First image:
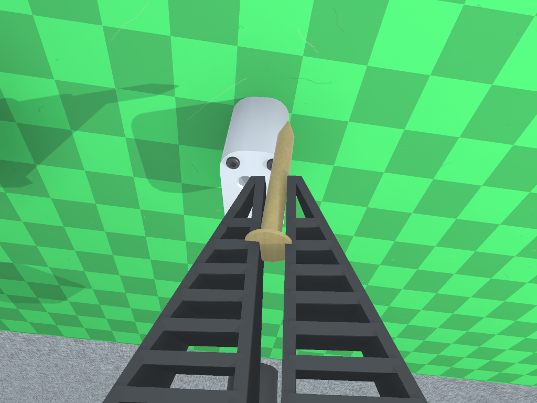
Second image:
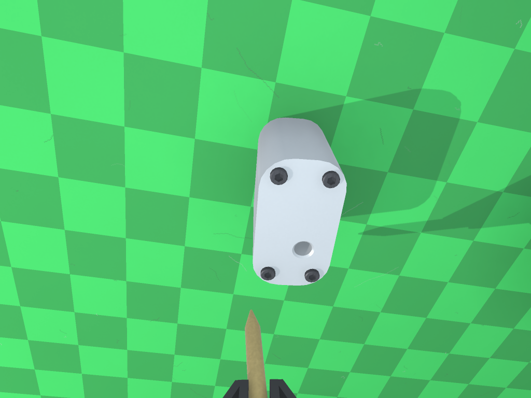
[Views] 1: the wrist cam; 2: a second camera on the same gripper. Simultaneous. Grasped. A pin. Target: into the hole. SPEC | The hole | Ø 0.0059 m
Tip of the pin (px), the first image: [288, 122]
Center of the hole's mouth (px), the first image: [245, 182]
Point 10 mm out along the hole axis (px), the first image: [242, 200]
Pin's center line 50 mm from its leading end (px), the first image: [269, 240]
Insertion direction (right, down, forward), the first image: [0.06, -0.72, 0.69]
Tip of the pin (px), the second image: [251, 310]
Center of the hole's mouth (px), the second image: [303, 249]
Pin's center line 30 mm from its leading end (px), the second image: [257, 387]
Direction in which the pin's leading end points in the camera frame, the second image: [-0.10, -0.48, 0.87]
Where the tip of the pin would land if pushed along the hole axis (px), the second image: [251, 309]
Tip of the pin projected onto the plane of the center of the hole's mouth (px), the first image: [288, 121]
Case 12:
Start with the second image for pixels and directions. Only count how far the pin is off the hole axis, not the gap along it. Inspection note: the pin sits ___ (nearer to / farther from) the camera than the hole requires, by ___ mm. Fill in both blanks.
Farther from, 26.4 mm
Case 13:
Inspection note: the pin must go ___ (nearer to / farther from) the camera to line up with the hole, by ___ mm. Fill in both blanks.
Nearer to, 26.4 mm
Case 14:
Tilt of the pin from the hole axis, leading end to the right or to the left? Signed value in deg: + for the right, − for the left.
-4
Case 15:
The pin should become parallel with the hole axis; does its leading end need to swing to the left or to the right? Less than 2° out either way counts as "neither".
Right
